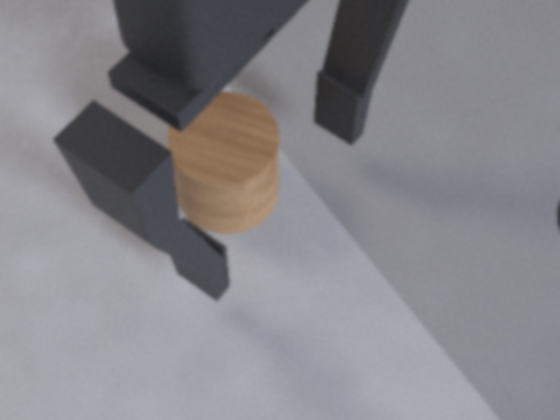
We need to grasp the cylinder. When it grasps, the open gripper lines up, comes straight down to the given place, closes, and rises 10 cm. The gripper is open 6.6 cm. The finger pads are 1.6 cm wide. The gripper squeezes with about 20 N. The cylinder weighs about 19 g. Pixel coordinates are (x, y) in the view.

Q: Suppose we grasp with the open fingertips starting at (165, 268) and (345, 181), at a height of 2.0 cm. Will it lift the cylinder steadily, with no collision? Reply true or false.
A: false
